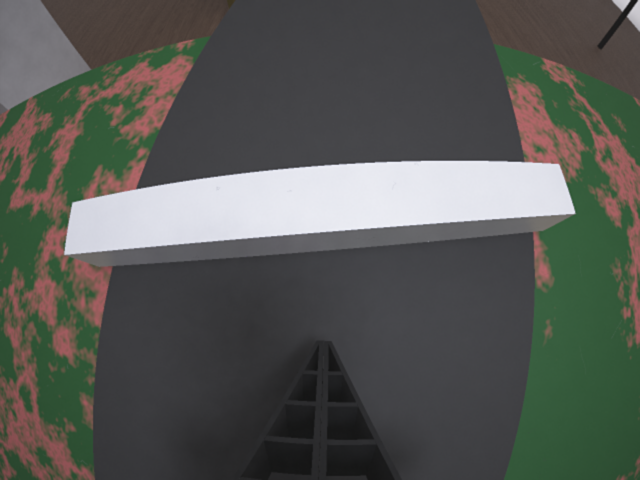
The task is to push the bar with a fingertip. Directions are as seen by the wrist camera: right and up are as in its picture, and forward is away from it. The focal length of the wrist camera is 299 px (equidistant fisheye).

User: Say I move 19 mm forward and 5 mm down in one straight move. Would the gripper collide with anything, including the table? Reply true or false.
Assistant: true
